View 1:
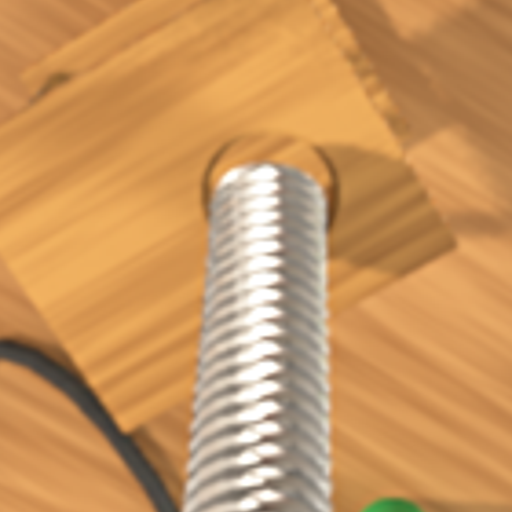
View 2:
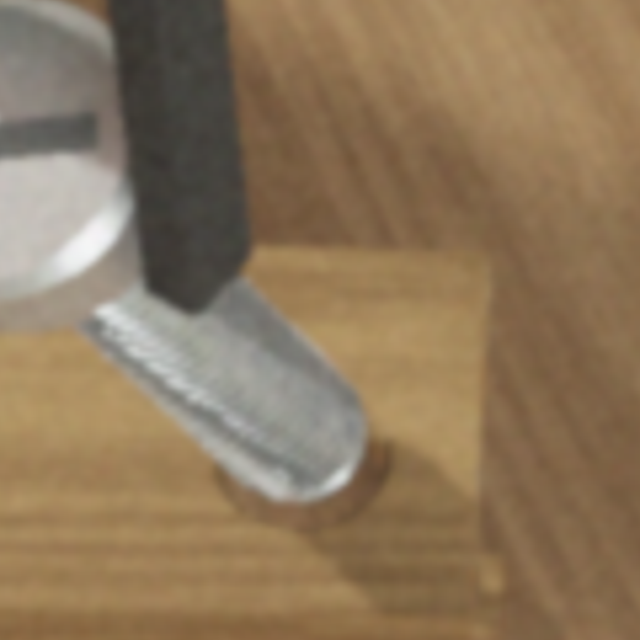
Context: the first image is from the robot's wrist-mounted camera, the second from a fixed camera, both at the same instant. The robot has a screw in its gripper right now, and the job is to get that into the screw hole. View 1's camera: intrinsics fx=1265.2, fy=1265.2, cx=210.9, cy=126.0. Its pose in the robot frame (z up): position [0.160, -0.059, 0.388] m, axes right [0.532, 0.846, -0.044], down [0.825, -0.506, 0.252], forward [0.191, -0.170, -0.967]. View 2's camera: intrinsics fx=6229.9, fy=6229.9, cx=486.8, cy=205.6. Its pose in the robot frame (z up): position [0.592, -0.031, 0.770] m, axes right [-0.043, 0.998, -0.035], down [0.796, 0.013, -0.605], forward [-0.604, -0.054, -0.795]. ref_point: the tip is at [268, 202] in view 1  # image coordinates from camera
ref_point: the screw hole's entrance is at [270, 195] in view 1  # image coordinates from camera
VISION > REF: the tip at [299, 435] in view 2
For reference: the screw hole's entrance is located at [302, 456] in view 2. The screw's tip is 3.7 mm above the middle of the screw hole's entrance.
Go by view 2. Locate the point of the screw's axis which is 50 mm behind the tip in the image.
[153, 296]
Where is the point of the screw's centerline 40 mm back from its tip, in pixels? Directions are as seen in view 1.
[260, 432]
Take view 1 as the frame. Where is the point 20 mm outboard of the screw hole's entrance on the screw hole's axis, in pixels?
[270, 243]
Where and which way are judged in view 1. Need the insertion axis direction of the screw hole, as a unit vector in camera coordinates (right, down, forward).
[0.04, -0.25, 0.97]
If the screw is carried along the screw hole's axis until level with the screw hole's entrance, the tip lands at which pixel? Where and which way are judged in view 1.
[268, 194]
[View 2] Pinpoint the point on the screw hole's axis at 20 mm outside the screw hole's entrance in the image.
[291, 347]
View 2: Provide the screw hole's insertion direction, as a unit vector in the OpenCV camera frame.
[0.04, 0.61, 0.80]
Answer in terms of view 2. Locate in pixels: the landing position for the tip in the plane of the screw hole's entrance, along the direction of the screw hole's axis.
[301, 454]
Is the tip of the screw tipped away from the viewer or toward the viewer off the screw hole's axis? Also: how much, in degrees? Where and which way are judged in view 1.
toward, 22 degrees
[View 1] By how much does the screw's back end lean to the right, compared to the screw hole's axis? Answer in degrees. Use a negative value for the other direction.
-1
